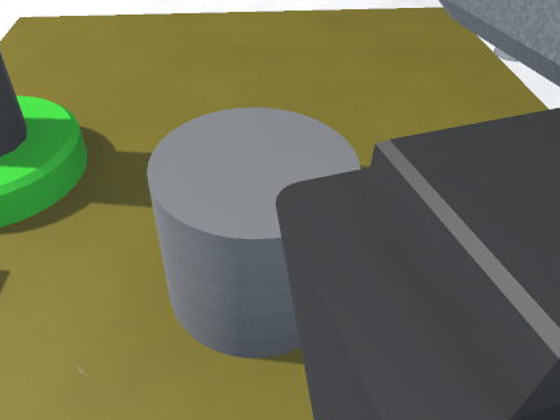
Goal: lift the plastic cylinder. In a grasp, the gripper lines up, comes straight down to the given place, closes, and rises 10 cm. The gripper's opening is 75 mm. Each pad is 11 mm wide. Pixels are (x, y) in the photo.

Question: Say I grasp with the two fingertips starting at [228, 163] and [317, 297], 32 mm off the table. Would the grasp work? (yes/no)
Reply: yes
